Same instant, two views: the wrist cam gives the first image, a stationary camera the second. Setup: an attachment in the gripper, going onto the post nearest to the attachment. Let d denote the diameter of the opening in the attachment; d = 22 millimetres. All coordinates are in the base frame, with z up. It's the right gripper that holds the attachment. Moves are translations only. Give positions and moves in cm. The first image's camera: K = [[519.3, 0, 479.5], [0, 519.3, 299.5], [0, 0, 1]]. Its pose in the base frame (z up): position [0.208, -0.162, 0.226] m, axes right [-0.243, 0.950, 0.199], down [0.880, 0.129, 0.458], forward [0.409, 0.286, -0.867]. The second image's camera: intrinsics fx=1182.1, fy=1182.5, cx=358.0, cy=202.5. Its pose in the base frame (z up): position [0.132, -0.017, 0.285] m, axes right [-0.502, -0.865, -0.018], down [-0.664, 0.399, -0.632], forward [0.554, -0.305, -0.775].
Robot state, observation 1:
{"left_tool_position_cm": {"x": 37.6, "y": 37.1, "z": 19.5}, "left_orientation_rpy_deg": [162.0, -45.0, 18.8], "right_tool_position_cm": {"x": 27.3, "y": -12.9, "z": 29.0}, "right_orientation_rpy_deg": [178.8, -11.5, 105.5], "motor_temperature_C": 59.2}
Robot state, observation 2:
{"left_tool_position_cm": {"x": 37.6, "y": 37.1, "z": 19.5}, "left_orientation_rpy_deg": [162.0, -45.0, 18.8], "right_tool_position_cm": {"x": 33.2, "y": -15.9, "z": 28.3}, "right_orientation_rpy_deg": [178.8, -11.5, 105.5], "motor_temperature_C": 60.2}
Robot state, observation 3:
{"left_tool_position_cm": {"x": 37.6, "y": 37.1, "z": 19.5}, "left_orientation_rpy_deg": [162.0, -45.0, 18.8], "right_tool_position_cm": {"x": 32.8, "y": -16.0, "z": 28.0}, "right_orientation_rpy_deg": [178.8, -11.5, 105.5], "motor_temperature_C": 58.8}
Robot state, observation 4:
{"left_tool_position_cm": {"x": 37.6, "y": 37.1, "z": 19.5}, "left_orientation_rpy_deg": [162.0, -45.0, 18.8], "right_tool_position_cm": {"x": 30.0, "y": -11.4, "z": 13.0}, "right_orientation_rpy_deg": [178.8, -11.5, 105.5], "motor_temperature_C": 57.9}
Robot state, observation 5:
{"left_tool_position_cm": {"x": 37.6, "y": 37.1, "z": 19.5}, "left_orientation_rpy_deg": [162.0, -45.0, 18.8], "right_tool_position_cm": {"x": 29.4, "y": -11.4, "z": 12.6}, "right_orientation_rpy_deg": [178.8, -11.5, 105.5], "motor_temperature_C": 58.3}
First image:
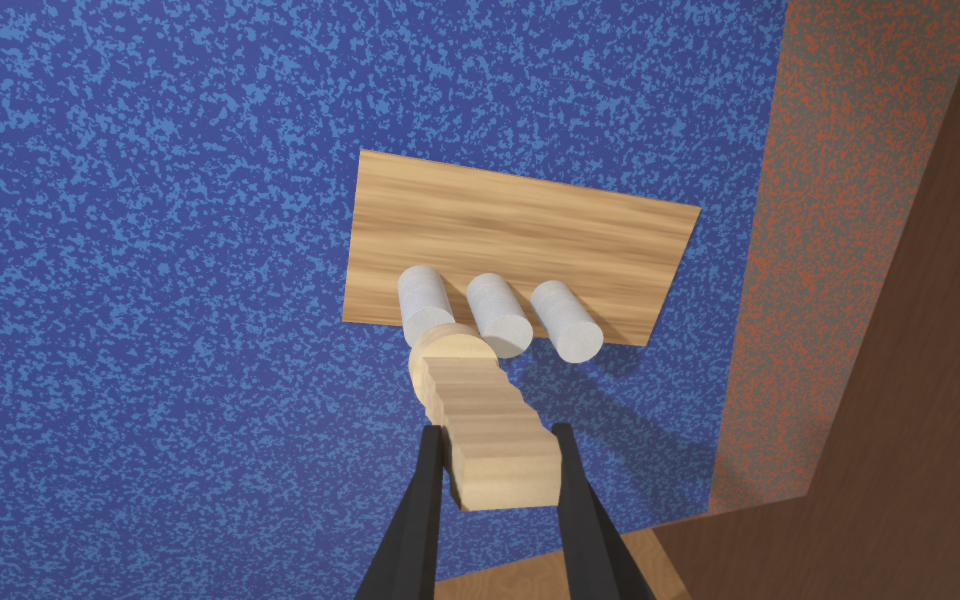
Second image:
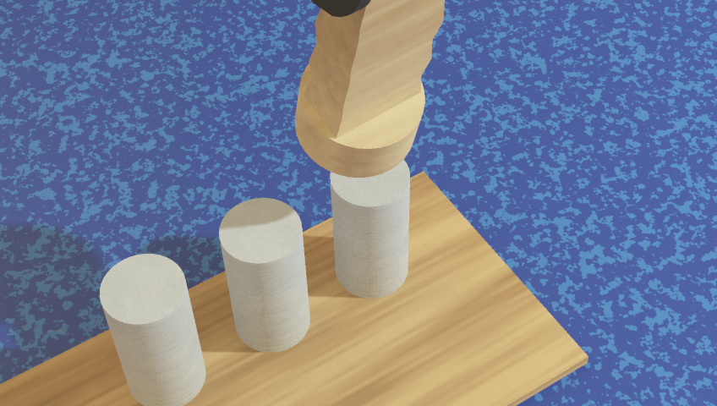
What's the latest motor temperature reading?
58.3 C

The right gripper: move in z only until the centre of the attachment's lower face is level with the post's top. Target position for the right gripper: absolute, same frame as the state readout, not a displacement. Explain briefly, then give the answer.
Now at {"x": 29.4, "y": -11.4, "z": 12.6}
Move by {"x": 0.0, "y": 0.0, "z": -2.3}
x: 29.4 + 0.0 = 29.4
y: -11.4 + 0.0 = -11.4
z: 12.6 - 2.3 = 10.3
=> {"x": 29.4, "y": -11.4, "z": 10.3}
